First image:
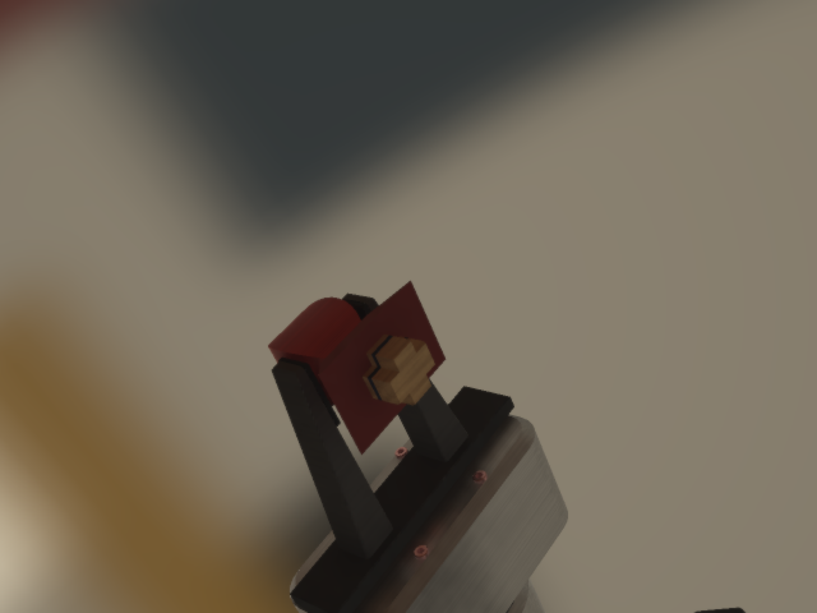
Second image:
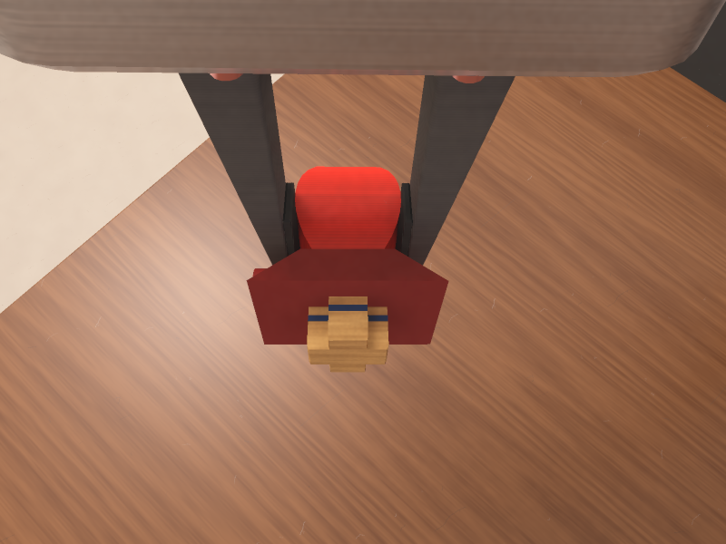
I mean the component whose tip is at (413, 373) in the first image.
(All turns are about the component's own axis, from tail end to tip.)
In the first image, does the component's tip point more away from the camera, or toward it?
Toward
